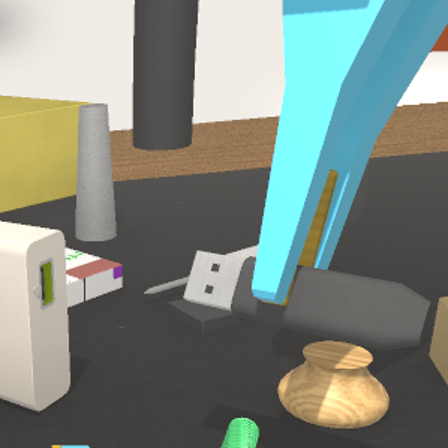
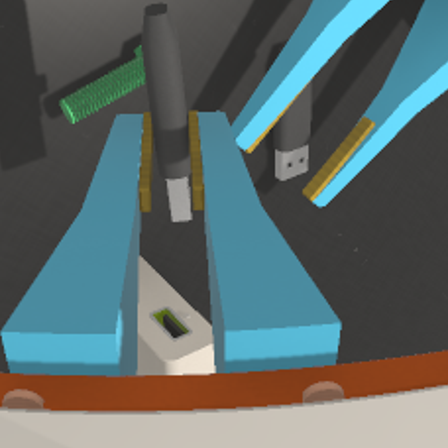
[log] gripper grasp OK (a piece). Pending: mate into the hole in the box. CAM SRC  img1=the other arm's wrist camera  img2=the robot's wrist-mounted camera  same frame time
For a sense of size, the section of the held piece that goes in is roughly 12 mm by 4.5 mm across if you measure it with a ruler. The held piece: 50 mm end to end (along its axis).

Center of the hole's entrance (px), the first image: (46, 283)
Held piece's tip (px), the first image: (192, 275)
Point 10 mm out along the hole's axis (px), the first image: (75, 289)
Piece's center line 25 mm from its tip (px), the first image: (298, 297)
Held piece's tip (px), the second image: (181, 208)
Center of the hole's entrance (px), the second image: (170, 323)
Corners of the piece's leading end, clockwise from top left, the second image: (171, 196), (190, 194), (191, 220), (172, 222)
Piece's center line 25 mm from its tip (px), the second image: (169, 115)
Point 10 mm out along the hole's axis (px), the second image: (168, 296)
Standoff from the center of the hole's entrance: 45.2 mm
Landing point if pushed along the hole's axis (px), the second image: (190, 343)
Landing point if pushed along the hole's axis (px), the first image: (44, 249)
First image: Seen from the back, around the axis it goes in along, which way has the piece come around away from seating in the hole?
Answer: Clockwise
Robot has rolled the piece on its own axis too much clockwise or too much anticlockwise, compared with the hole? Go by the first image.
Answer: clockwise
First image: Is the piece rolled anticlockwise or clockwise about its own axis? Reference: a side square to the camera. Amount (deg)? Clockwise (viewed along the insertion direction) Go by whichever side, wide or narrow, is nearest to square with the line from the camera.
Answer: 8.0 degrees clockwise
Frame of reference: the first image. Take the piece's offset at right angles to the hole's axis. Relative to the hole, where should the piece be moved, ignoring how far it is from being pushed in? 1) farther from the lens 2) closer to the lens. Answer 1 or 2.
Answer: 1
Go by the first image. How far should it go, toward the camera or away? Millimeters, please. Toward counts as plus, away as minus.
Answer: -4.2 mm
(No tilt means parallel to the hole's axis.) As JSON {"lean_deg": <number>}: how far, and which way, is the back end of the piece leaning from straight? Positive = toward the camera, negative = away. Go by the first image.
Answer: {"lean_deg": -3.1}
